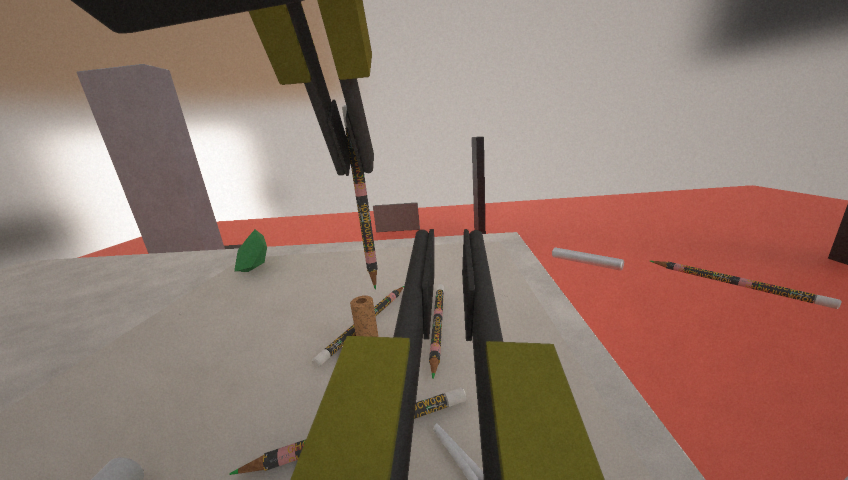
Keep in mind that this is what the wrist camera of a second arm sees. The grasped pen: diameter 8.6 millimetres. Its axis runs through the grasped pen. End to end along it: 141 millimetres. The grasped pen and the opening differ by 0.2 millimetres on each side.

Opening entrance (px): (361, 300)
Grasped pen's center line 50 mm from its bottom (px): (366, 232)
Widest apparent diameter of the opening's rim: 11 px
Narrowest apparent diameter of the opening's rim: 5 px
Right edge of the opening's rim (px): (366, 299)
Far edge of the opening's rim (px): (361, 298)
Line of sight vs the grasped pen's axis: 63 degrees
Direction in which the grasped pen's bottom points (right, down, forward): [0.08, 0.94, 0.32]
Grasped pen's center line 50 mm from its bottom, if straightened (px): (366, 232)
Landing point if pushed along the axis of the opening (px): (376, 299)
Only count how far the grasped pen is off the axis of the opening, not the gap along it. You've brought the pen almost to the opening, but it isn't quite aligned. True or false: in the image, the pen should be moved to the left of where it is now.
True
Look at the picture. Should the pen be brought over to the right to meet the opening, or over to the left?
left
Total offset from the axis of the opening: 13.0 mm
